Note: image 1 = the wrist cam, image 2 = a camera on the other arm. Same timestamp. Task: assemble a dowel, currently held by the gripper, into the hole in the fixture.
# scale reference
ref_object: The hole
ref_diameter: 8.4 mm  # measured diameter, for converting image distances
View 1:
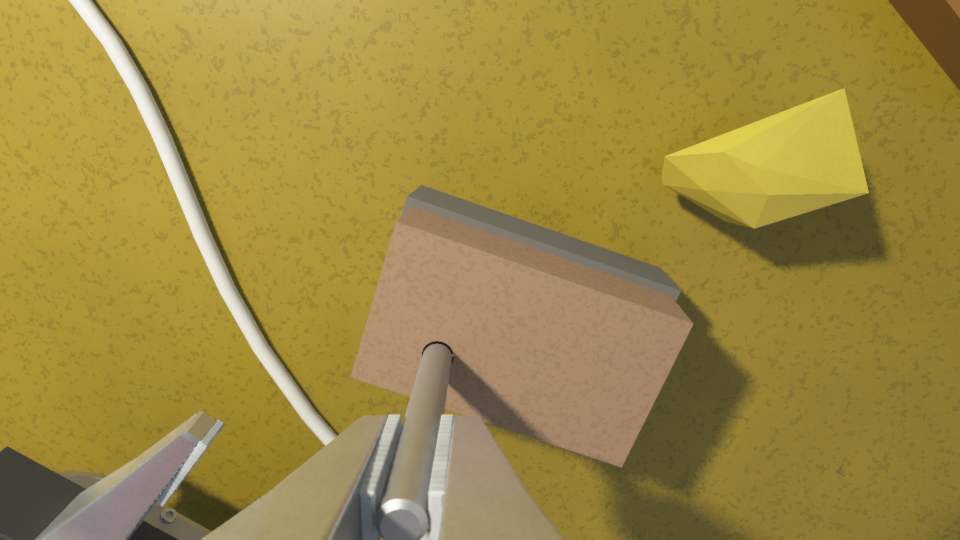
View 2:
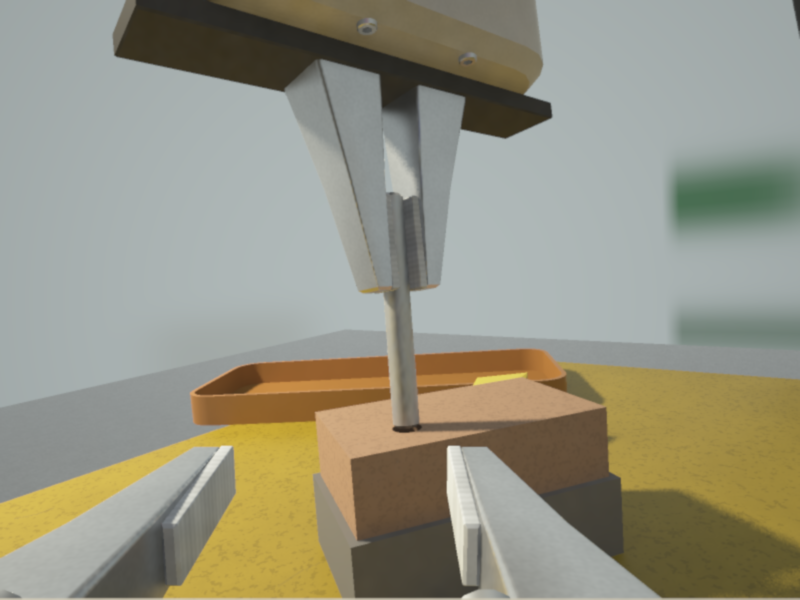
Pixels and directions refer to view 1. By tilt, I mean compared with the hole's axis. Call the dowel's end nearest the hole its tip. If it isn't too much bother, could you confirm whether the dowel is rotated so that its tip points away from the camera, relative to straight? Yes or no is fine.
Yes

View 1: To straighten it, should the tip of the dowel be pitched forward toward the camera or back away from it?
The tip should be pitched forward toward the camera.

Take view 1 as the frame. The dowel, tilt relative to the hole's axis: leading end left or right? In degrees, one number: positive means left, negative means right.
2

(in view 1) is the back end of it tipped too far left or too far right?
right

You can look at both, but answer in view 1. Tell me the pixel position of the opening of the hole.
x=437, y=356

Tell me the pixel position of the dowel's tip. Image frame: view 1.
x=437, y=356

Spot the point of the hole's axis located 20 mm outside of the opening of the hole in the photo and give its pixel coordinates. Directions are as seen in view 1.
x=425, y=395

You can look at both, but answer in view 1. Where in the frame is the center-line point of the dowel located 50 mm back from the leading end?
x=414, y=464

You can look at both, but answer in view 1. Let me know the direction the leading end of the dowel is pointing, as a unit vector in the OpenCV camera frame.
[0.00, -0.20, 0.98]

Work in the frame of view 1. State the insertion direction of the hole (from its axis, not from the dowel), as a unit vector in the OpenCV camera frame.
[0.07, -0.29, 0.96]

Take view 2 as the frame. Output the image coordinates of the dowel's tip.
x=406, y=426

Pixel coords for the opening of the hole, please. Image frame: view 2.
x=407, y=427

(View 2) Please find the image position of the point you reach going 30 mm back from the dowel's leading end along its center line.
x=398, y=319

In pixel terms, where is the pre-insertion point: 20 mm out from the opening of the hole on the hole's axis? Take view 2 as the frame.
x=401, y=357

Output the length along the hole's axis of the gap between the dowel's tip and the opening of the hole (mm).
0 mm

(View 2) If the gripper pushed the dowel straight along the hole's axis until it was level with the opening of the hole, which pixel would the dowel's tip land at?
x=406, y=427

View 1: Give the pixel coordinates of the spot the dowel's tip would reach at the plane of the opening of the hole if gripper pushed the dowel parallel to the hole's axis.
x=437, y=355
